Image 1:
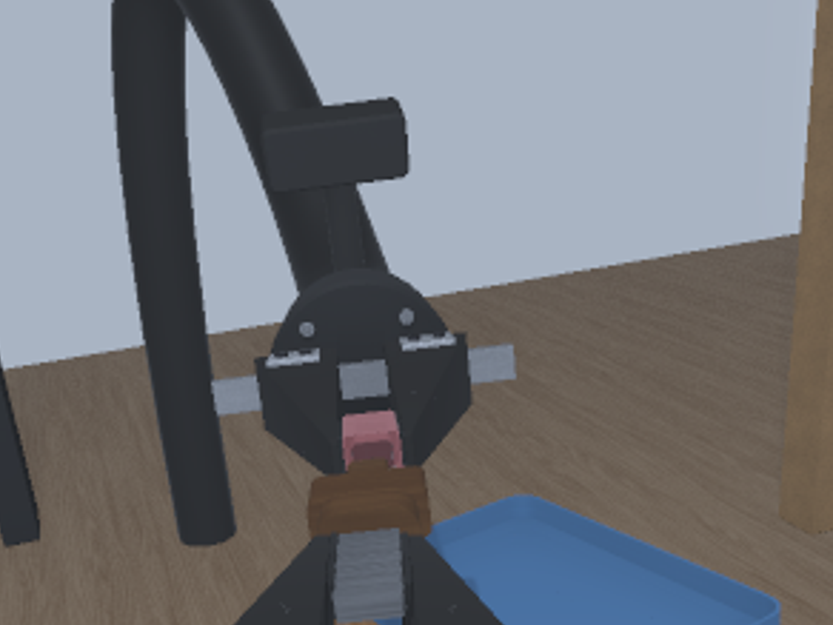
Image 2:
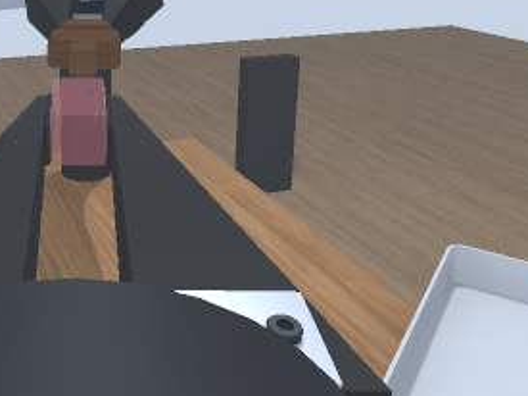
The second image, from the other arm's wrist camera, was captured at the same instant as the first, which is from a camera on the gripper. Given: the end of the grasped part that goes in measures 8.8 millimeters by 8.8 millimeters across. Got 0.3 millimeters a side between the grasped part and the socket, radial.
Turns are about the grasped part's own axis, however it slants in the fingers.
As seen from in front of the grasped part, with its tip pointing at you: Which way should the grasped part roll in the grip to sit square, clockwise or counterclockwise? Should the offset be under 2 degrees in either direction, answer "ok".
counterclockwise

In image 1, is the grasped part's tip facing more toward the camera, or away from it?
away

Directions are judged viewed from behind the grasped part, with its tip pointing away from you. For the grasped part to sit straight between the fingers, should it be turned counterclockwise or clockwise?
clockwise

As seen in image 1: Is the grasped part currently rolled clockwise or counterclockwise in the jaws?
counterclockwise
